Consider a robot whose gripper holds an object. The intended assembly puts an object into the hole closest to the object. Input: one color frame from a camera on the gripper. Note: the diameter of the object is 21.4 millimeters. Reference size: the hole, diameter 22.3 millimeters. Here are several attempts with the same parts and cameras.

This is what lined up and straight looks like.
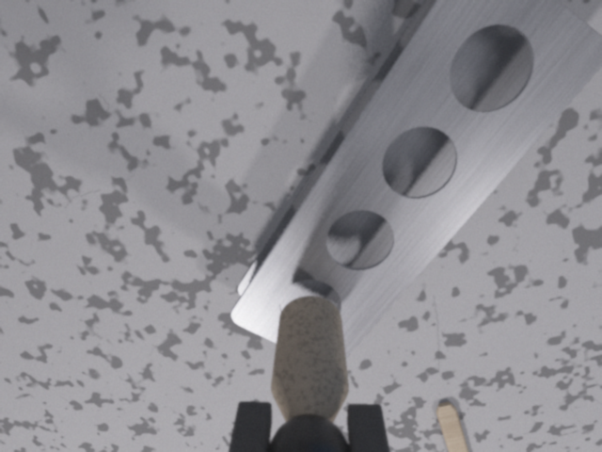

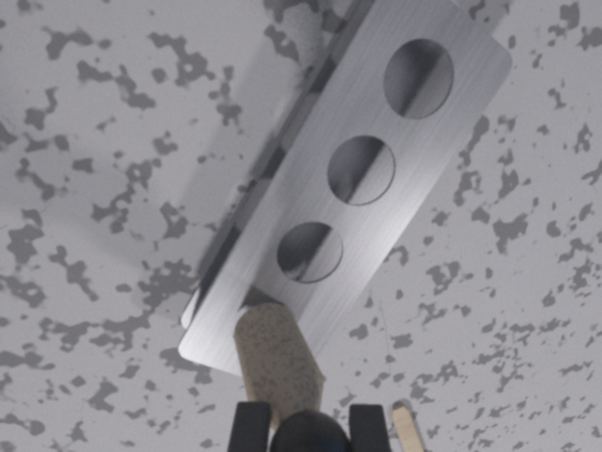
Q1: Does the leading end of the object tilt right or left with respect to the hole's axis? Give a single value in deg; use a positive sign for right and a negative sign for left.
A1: -5

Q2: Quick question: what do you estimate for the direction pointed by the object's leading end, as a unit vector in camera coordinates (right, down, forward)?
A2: [-0.29, -0.34, 0.89]

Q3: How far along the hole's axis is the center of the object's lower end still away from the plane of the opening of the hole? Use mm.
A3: 1.9 mm

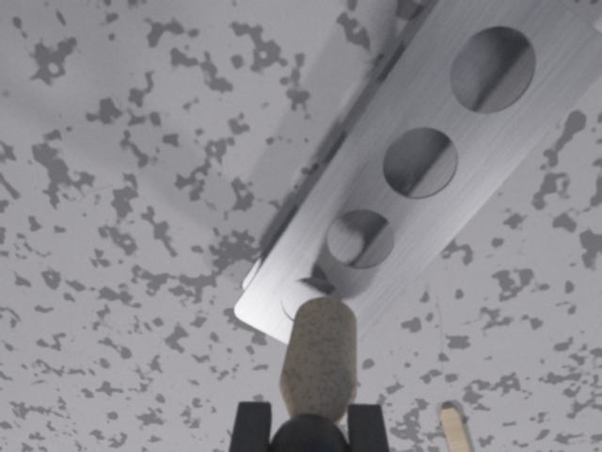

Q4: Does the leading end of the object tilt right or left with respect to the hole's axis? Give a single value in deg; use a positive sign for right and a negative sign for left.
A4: 3

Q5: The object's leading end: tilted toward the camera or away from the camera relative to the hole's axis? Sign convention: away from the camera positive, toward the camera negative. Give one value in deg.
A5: 0

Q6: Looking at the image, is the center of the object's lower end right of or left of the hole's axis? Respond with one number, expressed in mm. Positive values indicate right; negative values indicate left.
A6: 5.2

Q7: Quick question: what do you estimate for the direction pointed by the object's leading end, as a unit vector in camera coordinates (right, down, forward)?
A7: [0.13, -0.41, 0.90]

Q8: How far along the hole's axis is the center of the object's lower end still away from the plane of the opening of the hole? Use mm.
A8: 10.5 mm

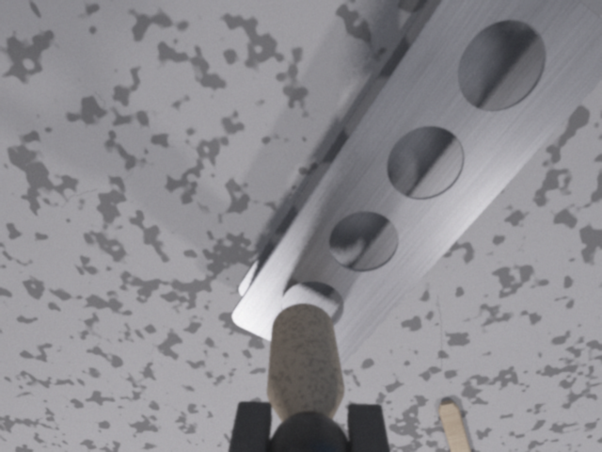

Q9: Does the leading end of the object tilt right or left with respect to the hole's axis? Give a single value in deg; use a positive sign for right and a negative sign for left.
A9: -3

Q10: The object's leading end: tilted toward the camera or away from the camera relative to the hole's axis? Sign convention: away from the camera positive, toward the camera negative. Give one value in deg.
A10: 7

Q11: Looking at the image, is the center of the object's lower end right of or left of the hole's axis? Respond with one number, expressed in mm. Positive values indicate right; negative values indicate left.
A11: -3.3

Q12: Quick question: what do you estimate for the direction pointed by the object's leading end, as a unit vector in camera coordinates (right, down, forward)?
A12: [-0.03, -0.34, 0.94]

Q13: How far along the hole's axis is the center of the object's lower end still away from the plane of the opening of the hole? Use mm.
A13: 6.9 mm

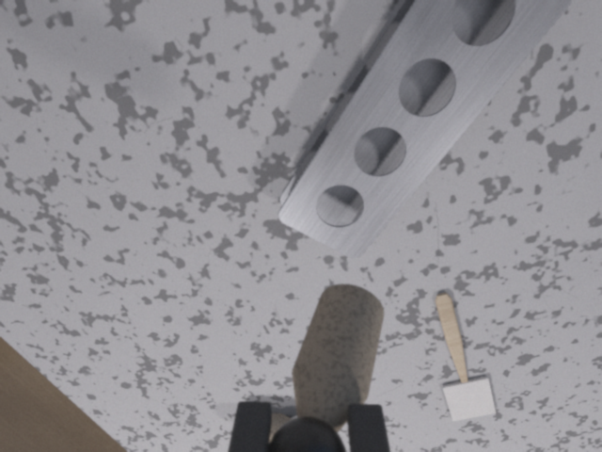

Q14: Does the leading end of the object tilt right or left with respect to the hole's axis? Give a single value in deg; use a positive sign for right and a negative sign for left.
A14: 17

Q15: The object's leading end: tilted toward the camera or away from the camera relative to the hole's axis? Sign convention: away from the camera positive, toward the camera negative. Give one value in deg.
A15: -3

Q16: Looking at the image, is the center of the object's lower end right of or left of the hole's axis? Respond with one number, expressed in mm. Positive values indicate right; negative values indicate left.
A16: -0.4

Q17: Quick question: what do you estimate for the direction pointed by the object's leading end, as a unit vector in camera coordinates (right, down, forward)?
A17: [0.31, -0.57, 0.76]

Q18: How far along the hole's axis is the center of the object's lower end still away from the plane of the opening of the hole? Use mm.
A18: 64.9 mm

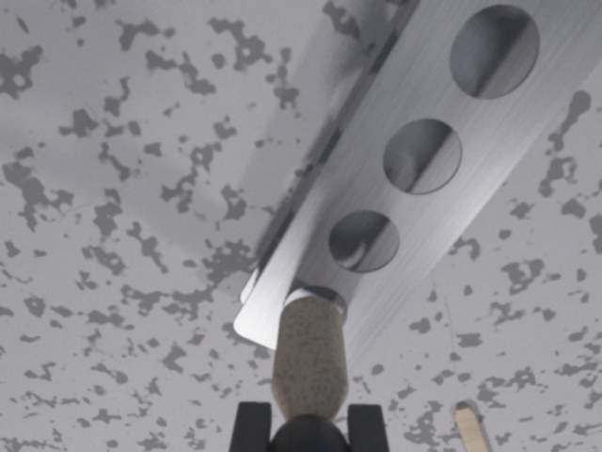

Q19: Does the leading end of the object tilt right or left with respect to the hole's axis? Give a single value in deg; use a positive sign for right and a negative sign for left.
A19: 0

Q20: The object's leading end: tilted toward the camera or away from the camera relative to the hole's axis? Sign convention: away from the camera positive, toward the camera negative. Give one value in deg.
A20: 0

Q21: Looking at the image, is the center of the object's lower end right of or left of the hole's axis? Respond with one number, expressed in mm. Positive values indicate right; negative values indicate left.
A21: -1.8

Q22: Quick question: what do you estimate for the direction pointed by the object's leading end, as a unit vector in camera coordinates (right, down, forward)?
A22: [0.03, -0.42, 0.91]

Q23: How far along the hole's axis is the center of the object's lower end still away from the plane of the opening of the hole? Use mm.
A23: 2.3 mm

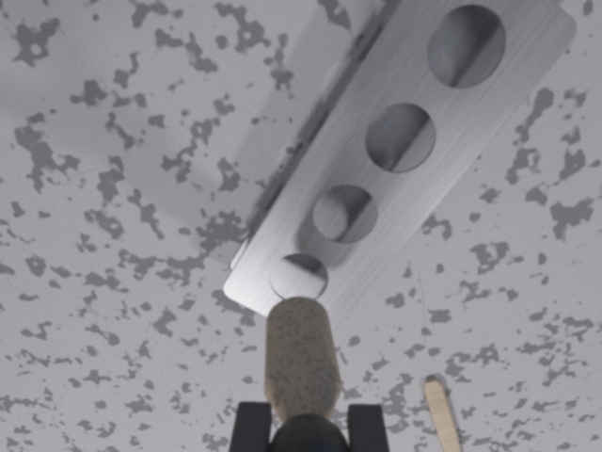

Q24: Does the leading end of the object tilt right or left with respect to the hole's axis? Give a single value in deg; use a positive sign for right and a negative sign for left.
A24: -5

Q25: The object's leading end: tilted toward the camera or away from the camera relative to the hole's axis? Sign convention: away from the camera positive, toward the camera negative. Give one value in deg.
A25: 0

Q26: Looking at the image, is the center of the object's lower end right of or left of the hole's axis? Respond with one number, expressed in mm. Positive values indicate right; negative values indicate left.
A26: 0.4

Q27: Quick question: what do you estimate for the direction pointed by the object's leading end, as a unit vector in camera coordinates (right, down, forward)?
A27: [-0.06, -0.41, 0.91]

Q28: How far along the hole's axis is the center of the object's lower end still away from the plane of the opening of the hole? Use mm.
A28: 17.7 mm
